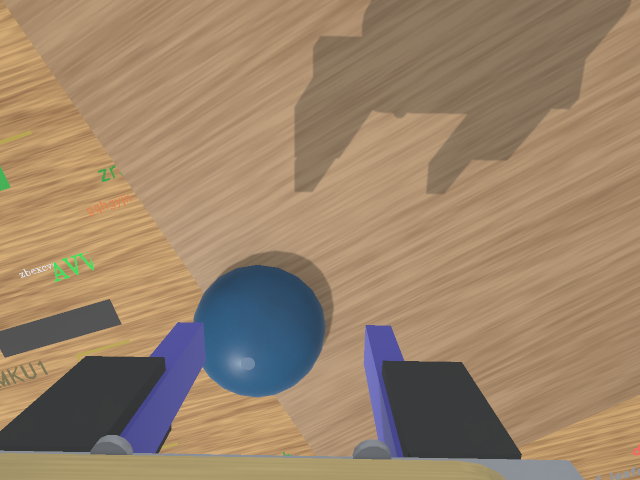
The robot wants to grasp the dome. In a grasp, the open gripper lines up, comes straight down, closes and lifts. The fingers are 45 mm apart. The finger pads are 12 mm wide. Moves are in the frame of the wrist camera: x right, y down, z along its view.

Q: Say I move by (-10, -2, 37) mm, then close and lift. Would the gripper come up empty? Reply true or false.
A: true

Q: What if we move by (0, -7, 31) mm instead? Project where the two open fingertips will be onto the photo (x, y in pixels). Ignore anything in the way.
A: (231, 299) and (354, 301)

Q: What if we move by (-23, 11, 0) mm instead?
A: (125, 378) and (284, 381)

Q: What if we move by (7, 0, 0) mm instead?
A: (229, 340) and (388, 343)

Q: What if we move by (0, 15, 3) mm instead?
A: (208, 389) and (363, 391)
